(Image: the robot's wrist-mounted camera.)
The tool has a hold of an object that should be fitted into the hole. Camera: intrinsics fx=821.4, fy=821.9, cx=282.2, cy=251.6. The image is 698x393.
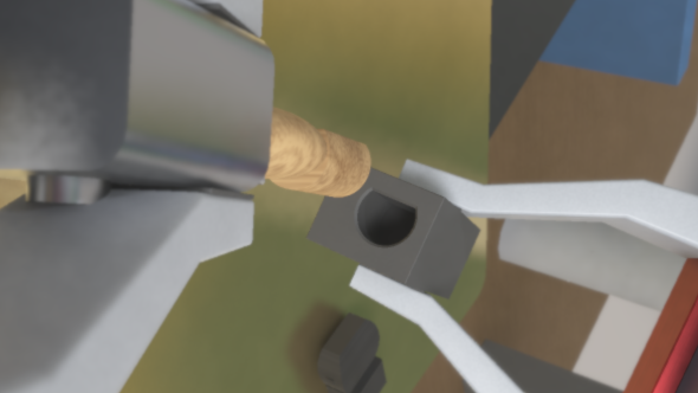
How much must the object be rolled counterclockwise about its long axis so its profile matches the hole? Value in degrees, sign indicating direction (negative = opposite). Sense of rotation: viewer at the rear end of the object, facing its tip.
-20
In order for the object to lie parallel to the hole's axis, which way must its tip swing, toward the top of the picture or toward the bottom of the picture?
Down
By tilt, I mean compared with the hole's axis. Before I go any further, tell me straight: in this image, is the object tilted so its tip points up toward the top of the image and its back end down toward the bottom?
Yes
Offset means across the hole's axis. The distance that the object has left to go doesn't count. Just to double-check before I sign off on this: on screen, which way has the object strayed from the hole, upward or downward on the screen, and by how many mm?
Upward, 6 mm
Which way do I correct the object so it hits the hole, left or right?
right
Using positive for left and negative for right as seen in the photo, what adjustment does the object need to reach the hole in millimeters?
-1 mm
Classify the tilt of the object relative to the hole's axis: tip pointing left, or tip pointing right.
Right
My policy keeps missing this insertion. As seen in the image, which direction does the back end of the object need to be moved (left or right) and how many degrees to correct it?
Right, 2 degrees
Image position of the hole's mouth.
(385, 215)
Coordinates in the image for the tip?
(340, 164)
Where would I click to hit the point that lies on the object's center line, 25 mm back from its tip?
(295, 151)
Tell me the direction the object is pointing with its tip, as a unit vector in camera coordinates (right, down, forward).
[0.42, 0.00, 0.91]
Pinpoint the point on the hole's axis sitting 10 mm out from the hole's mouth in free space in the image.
(374, 208)
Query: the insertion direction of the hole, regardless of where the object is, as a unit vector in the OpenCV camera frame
[0.38, 0.12, 0.92]
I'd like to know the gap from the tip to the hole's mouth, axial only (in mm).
36
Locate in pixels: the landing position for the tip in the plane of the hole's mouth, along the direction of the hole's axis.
(382, 193)
